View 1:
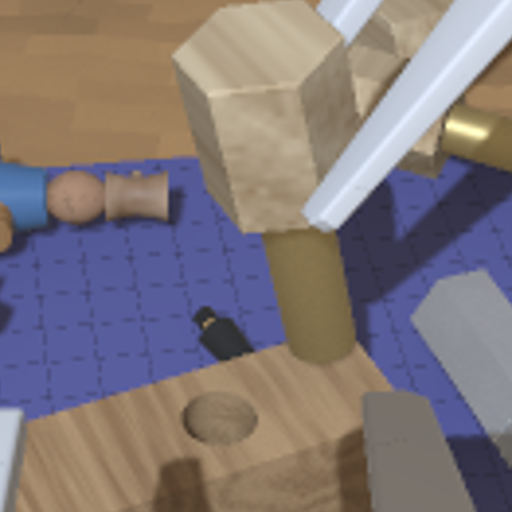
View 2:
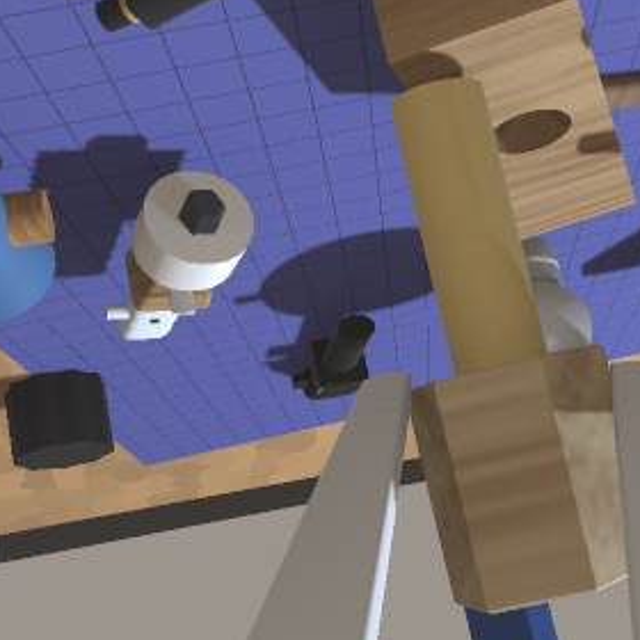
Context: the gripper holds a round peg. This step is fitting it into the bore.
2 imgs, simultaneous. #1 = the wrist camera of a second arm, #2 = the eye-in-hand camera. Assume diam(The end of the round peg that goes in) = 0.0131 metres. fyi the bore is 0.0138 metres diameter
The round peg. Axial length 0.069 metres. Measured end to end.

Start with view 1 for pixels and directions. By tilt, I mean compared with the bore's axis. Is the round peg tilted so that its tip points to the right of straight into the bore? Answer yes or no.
yes
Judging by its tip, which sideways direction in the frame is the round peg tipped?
Right
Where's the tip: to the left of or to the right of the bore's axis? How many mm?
18 mm right
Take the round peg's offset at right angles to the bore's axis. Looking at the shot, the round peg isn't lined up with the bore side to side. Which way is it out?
Right
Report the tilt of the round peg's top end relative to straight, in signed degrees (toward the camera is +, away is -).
+4°
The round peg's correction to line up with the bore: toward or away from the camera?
Toward
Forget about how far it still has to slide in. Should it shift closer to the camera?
Yes
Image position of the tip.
(321, 338)
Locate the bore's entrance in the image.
(219, 418)
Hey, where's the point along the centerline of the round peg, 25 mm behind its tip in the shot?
(300, 242)
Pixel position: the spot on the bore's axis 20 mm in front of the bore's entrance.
(222, 338)
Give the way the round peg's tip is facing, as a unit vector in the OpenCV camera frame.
[0.21, 0.66, 0.72]
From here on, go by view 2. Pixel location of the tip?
(436, 95)
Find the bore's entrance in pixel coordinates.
(529, 132)
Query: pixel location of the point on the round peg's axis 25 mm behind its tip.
(478, 270)
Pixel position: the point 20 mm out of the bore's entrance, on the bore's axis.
(561, 245)
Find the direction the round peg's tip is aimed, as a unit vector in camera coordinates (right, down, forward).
[-0.23, -0.97, 0.05]
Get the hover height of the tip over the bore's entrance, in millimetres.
3
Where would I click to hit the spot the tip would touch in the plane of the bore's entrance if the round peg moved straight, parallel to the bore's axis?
(431, 78)
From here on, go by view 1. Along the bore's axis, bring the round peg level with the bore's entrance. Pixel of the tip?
(320, 348)
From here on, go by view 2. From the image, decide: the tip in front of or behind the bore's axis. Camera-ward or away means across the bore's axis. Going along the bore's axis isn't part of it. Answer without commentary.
in front
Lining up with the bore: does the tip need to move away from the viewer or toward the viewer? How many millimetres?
24 mm away
